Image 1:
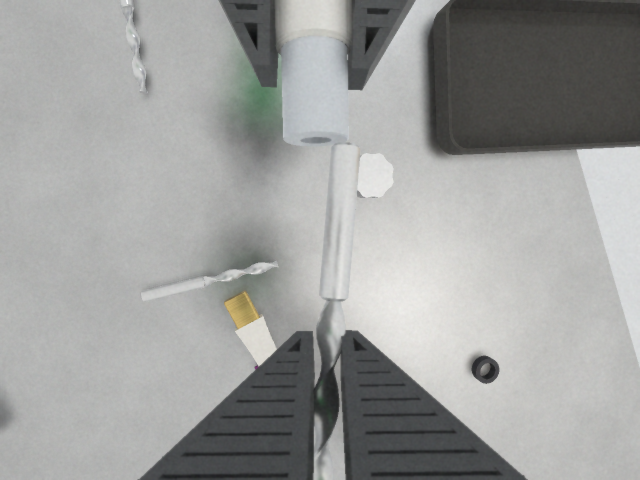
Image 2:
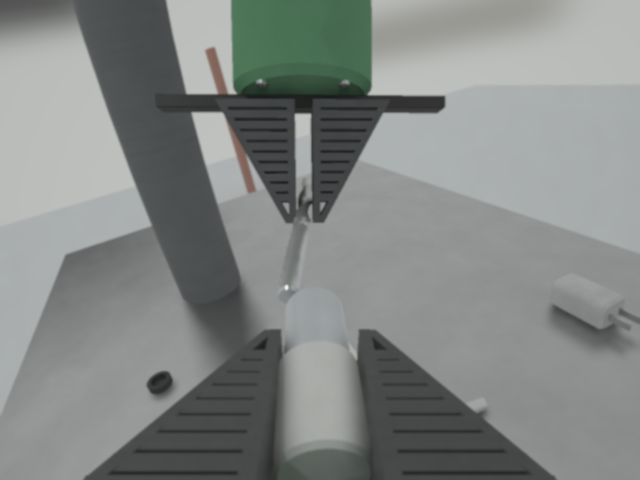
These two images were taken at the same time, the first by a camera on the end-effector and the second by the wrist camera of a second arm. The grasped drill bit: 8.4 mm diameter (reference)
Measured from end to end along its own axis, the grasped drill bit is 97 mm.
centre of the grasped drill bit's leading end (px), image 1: [346, 145]
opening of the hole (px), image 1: [316, 140]
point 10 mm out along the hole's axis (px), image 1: [316, 174]
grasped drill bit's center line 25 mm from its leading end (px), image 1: [338, 233]
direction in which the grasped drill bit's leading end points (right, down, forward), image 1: [0.08, -1.00, 0.00]
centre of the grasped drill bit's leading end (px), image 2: [288, 296]
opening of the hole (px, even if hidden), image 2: [314, 309]
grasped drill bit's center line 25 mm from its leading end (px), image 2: [296, 255]
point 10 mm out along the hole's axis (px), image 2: [313, 291]
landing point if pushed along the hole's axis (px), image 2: [288, 301]
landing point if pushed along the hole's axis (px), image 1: [346, 137]

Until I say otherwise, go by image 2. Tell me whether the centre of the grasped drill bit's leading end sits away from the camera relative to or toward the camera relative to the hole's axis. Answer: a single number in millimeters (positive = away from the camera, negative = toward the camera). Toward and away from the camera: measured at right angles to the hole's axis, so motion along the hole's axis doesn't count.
-4

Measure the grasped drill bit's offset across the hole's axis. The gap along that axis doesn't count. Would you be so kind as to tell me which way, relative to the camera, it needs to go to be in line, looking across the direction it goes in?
Away from the camera

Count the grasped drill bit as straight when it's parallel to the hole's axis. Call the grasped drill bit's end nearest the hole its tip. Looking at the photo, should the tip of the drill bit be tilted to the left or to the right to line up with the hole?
To the right.

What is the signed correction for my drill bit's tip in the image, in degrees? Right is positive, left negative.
6°

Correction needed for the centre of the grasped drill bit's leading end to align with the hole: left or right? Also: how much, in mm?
9 mm right

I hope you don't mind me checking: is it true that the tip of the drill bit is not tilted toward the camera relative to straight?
Yes
